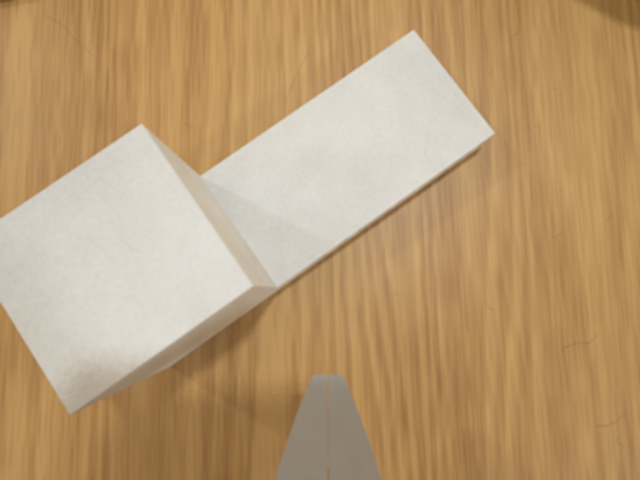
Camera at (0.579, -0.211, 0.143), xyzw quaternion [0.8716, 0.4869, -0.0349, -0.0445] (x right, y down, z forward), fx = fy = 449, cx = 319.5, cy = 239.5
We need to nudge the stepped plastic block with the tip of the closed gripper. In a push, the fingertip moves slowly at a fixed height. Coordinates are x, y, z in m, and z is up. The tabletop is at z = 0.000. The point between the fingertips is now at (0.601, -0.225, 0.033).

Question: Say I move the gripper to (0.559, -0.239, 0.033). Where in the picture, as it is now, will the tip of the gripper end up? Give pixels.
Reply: (186, 281)

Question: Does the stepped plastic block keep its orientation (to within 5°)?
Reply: No
